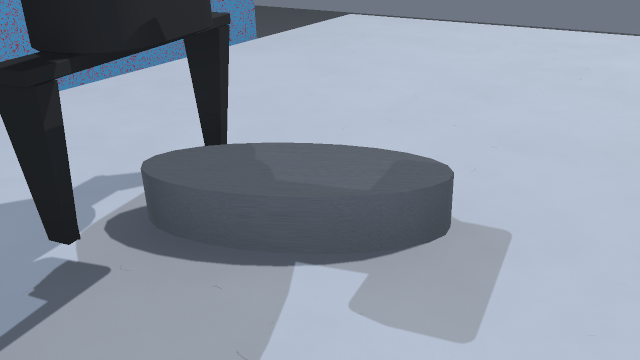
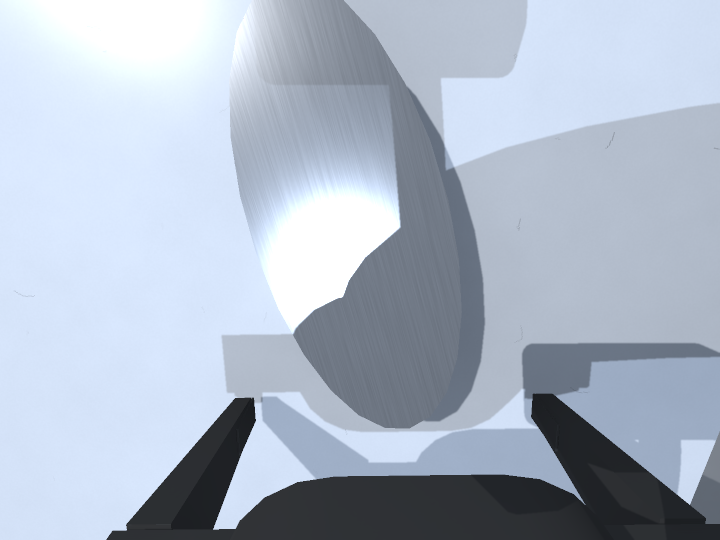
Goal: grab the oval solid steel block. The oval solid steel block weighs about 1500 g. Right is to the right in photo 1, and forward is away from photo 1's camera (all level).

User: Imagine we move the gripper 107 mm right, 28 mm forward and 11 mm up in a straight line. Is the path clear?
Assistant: No
